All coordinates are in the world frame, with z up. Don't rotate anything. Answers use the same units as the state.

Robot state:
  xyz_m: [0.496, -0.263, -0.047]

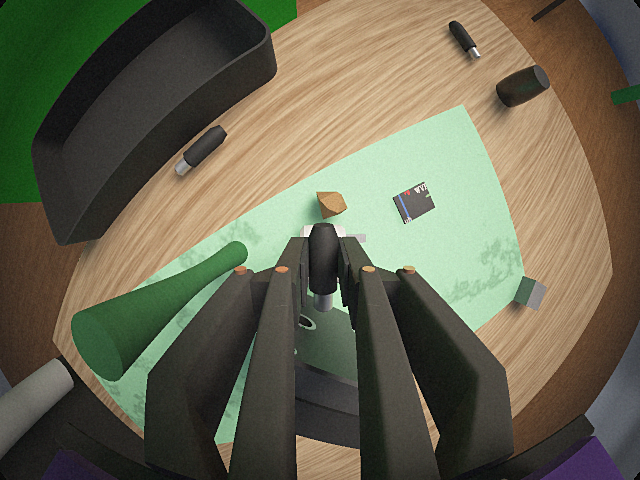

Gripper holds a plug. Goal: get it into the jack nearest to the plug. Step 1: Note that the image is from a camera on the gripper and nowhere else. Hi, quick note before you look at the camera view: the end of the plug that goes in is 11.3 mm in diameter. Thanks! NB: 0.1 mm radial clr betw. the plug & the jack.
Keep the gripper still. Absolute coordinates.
[0.496, -0.263, -0.047]
